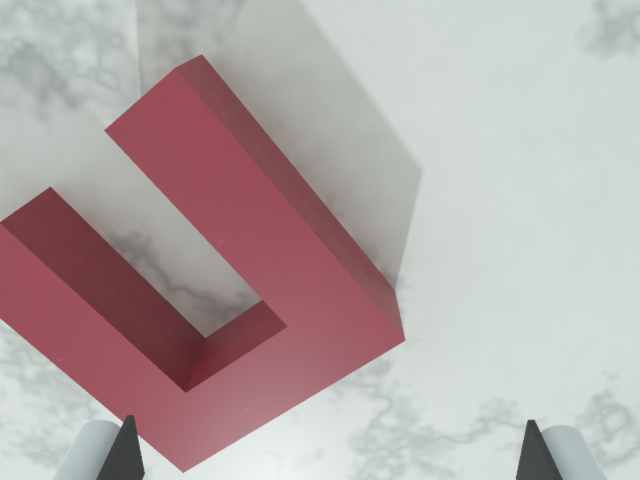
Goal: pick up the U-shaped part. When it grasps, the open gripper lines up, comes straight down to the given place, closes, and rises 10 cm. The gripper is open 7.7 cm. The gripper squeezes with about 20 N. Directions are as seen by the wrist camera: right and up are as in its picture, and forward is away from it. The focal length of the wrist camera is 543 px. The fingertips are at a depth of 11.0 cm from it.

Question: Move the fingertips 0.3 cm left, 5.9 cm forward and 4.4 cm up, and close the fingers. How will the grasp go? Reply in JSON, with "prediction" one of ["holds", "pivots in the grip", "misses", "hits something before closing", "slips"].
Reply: {"prediction": "holds"}
